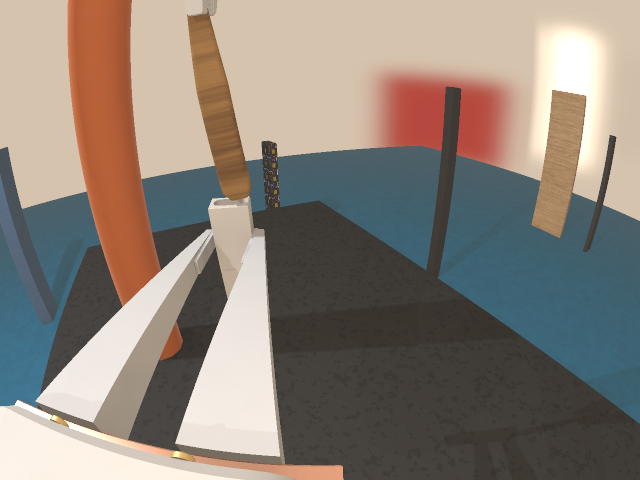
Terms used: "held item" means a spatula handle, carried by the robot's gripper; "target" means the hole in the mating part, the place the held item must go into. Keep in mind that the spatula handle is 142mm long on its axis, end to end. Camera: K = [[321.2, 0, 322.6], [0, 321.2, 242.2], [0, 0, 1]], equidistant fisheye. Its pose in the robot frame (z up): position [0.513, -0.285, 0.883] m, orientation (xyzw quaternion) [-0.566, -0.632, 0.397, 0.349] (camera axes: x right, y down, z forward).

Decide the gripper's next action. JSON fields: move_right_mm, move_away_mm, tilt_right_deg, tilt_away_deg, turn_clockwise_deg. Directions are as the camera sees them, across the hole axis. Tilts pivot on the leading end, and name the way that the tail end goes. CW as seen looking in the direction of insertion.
{"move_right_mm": -4.9, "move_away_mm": 3.9, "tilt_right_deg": 7, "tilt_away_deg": -5, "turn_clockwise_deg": 1}

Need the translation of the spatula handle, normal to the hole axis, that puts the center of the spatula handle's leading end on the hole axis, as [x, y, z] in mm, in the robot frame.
[-1.5, -6.1, 0.4]

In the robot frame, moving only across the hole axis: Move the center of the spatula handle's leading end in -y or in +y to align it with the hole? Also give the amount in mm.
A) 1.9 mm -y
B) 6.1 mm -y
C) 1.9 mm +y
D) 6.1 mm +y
B

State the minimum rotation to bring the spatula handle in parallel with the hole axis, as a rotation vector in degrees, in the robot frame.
[-9, 2, 1]

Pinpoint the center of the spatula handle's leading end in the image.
(239, 198)

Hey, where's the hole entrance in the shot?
(229, 201)

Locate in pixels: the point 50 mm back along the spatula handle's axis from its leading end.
(212, 89)

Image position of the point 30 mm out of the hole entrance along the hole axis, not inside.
(221, 140)

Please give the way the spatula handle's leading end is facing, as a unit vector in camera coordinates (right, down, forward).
[0.14, 0.84, 0.52]

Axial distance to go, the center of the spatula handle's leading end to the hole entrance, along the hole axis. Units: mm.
3.0 mm

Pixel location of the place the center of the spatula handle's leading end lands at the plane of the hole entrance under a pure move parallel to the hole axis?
(240, 203)

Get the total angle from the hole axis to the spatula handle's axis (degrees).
9.0°
